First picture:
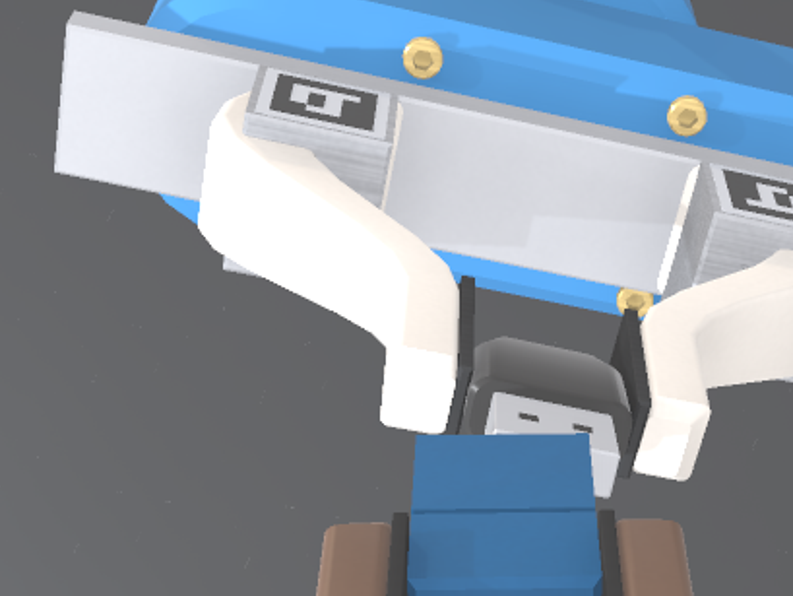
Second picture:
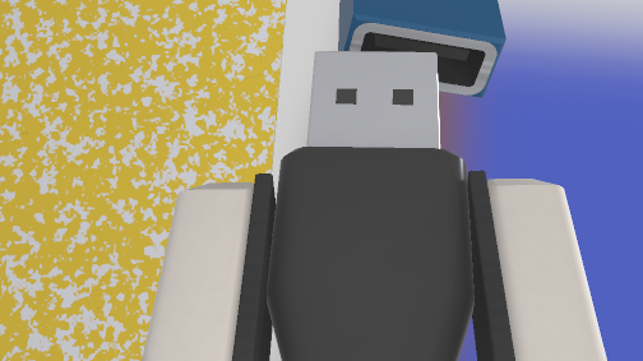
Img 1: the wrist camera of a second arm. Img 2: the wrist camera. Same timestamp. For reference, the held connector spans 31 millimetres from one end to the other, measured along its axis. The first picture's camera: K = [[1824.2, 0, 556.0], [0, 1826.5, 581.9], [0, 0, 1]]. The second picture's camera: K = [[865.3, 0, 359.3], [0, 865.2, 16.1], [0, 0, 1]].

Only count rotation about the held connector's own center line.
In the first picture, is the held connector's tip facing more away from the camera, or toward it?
toward
